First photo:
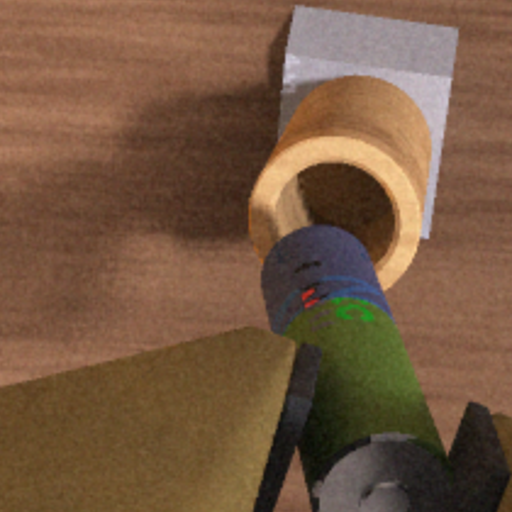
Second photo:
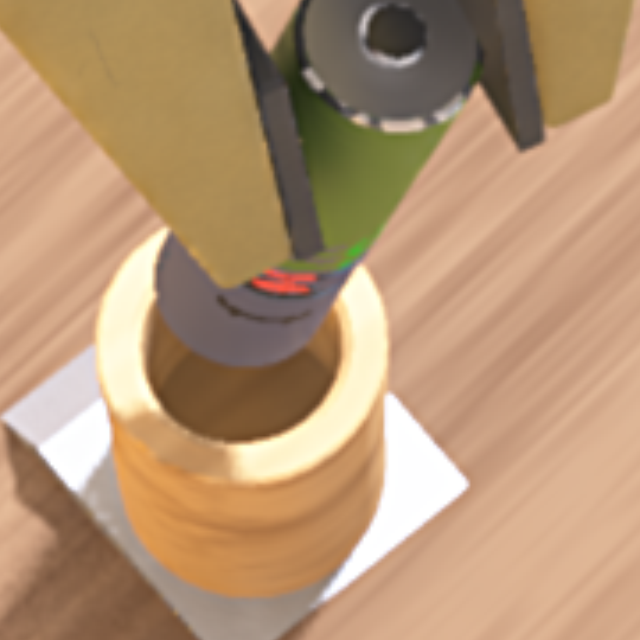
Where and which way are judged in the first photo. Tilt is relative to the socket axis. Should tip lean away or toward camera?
away
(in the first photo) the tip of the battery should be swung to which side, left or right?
right
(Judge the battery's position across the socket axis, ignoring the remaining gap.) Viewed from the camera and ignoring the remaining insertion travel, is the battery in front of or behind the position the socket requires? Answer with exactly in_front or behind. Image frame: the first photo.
behind
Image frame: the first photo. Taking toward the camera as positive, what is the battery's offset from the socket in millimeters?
-0.8 mm
